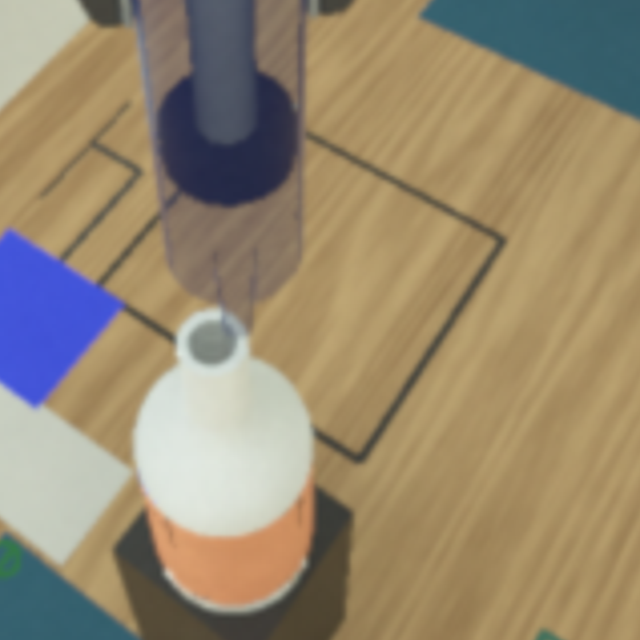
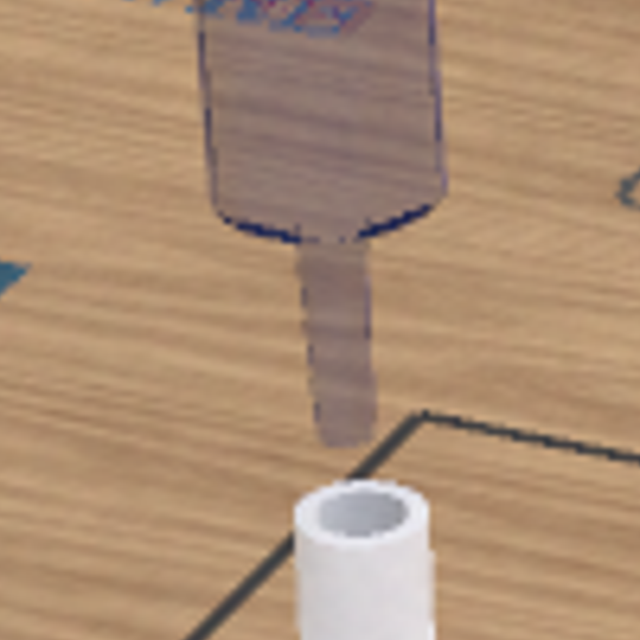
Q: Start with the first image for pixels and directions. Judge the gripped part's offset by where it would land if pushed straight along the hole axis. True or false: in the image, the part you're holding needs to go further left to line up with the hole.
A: True
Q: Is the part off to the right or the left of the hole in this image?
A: The right
